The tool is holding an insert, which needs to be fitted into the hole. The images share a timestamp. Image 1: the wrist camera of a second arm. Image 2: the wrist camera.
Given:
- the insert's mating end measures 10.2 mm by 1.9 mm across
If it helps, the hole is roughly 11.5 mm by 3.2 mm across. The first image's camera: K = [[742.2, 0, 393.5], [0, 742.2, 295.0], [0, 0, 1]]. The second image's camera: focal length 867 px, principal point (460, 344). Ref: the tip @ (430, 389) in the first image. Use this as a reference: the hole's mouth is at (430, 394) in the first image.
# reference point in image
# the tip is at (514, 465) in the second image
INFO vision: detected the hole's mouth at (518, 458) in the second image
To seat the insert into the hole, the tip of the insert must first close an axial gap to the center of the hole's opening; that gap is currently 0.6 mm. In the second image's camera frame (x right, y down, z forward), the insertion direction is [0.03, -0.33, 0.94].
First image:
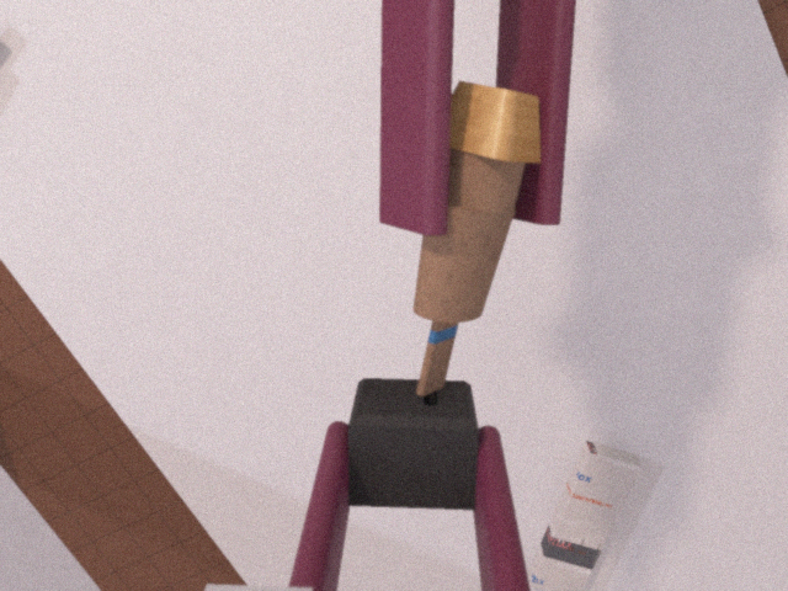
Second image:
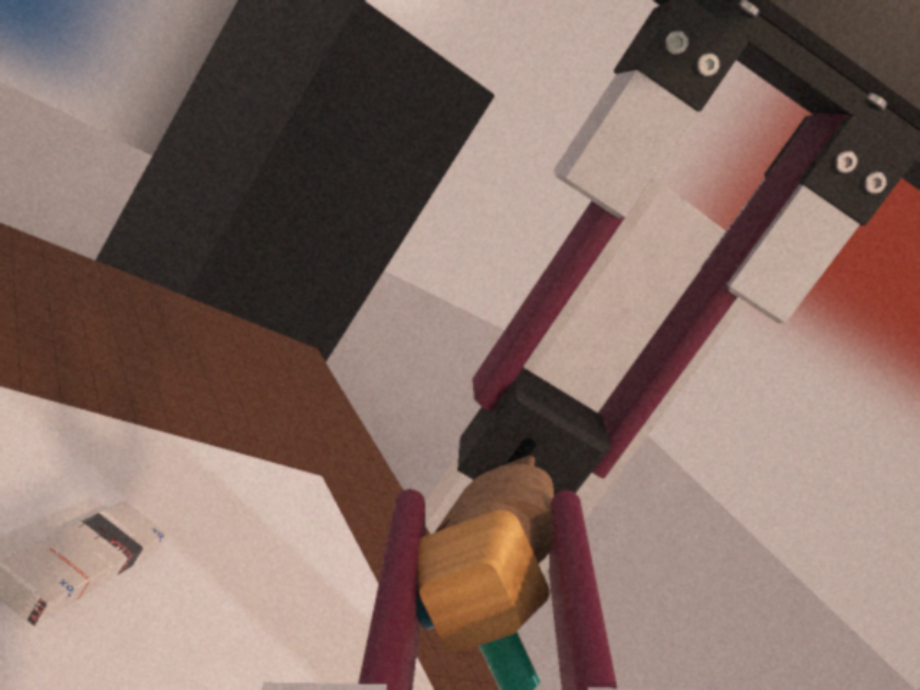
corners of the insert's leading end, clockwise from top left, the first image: (415, 393), (437, 383), (444, 386), (422, 396)
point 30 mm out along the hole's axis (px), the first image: (434, 260)
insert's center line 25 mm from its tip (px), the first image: (454, 282)
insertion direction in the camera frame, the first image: [-0.02, 0.97, 0.25]
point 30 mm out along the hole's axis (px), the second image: (522, 528)
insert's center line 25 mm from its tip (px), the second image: (501, 508)
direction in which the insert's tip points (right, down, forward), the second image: [0.17, -0.21, 0.96]
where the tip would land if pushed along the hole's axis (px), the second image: (514, 464)
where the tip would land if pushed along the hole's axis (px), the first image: (430, 392)
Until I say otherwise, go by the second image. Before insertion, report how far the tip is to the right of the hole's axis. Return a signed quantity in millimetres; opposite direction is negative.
-1
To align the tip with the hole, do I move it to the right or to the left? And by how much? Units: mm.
1 mm right
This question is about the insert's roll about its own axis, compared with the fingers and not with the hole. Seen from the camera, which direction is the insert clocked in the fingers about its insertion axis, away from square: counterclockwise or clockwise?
counterclockwise
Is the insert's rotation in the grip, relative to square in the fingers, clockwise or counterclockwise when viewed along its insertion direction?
Counterclockwise
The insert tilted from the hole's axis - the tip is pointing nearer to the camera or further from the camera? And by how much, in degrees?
8° further
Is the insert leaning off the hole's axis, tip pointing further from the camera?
yes
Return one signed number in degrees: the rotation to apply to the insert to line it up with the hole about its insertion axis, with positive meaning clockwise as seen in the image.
-32
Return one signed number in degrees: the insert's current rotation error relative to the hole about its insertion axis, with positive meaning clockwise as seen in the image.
32
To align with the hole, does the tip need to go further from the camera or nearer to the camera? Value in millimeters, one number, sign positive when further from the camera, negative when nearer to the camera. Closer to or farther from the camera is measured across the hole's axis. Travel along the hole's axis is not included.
-1
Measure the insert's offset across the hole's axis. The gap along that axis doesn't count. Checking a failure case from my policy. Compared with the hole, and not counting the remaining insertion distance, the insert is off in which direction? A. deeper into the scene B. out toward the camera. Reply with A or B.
A
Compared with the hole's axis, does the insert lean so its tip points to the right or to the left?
right
